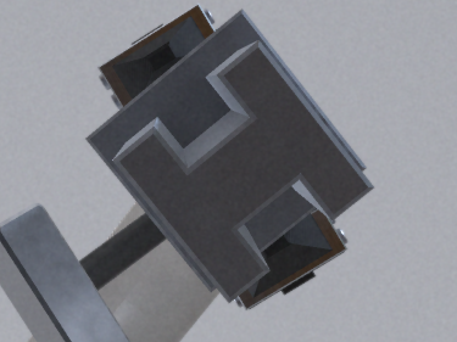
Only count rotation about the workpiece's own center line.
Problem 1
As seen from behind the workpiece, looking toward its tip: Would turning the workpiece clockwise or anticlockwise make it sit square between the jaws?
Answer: anticlockwise

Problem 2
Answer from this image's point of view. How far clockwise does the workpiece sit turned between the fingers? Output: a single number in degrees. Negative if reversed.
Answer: -7.4

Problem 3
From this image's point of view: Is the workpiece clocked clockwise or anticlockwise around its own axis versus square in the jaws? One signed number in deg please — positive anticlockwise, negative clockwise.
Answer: 7.4

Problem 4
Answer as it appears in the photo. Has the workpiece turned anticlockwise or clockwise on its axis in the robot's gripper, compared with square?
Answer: anticlockwise
